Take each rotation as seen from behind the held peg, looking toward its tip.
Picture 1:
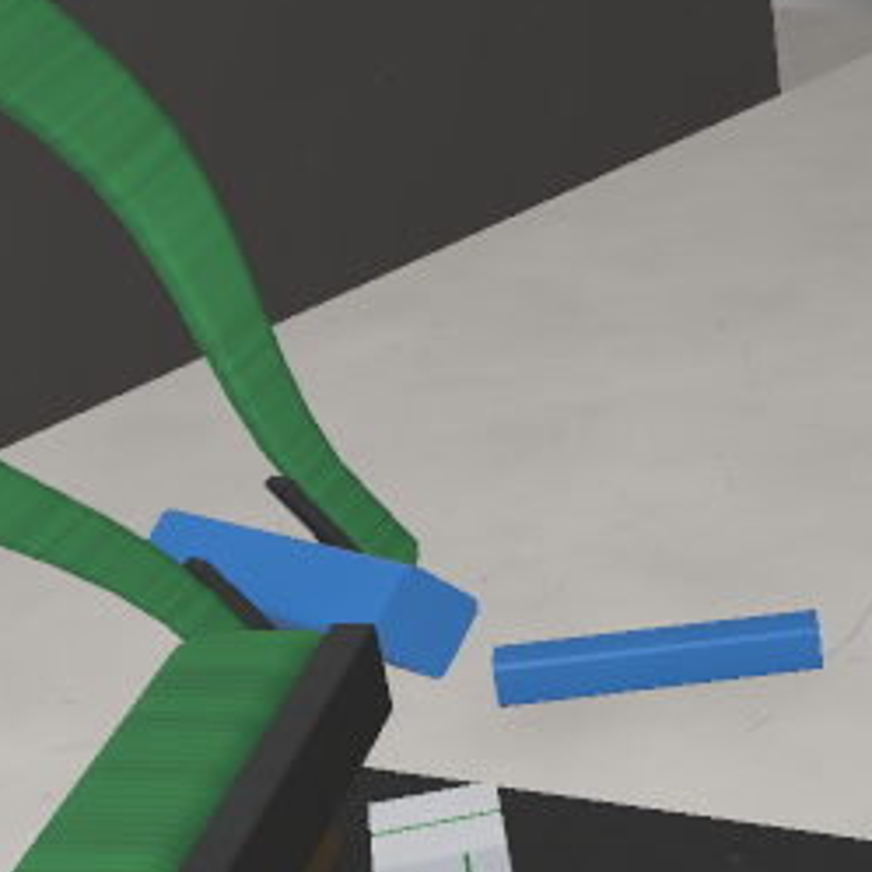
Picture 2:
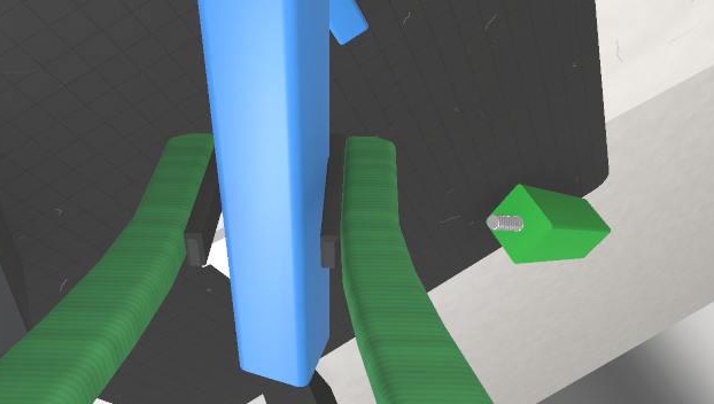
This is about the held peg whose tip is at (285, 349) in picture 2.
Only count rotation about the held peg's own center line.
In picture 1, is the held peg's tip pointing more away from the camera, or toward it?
Toward

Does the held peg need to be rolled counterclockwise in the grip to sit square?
Yes
